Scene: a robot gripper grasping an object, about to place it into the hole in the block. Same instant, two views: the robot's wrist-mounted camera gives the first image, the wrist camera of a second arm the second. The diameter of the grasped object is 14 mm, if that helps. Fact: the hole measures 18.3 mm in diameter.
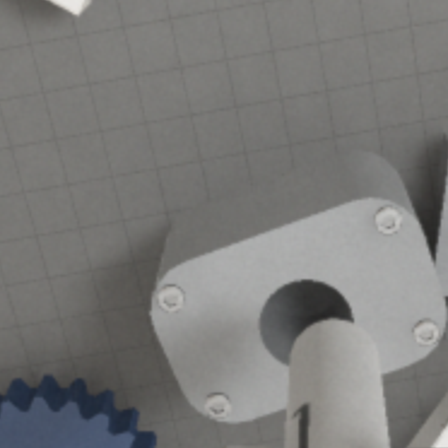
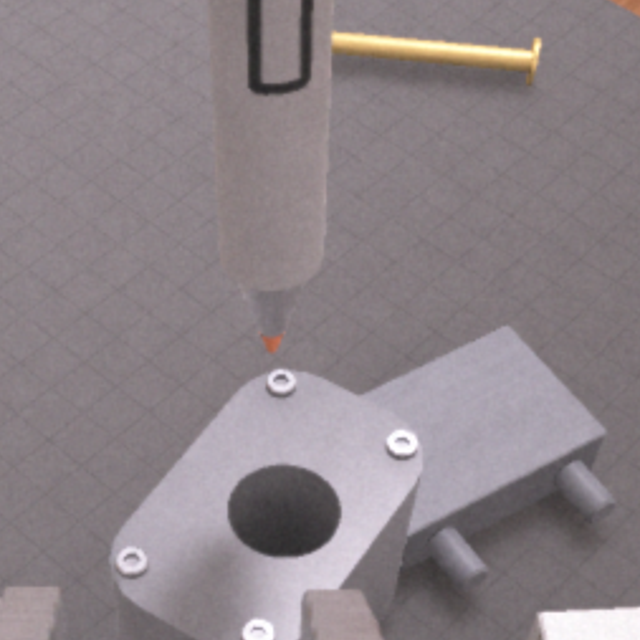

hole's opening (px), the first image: (306, 325)
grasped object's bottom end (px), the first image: (333, 322)
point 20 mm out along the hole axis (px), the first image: (310, 363)
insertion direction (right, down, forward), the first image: [-0.06, -0.46, 0.88]
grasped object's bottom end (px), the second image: (272, 349)
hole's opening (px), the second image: (284, 510)
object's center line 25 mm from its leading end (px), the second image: (271, 220)
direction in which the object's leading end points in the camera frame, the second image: [0.05, 0.48, 0.87]
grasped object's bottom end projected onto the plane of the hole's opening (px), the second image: (265, 459)
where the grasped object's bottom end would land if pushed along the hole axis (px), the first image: (326, 275)
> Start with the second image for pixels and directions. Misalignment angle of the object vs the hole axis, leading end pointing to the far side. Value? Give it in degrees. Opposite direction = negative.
+1
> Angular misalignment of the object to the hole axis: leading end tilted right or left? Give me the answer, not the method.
right
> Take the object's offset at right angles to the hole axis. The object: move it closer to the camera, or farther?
Closer
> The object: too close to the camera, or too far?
Too far
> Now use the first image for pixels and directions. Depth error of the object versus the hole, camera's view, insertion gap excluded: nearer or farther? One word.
nearer
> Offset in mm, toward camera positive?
9 mm
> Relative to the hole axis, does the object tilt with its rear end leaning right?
no
